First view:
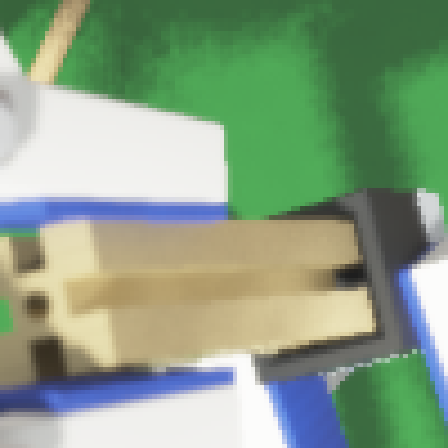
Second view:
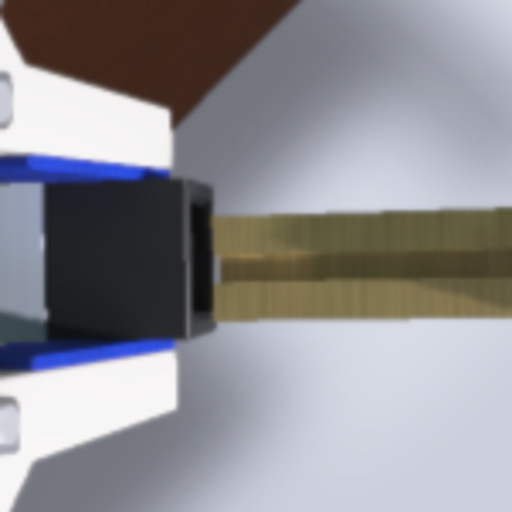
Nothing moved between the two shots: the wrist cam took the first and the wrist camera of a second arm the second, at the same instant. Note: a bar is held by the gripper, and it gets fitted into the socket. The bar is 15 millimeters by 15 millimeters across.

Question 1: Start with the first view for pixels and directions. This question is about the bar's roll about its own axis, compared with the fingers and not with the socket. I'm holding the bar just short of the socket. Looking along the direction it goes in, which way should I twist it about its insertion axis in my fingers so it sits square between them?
Clockwise

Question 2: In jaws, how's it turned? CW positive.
-8.4°

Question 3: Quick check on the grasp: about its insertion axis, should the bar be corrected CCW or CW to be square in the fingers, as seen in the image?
CW

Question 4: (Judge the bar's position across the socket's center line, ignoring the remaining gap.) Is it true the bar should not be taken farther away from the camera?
No

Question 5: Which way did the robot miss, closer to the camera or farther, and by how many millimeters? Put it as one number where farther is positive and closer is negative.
-1.7 mm

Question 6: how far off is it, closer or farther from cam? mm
closer, 1.7 mm
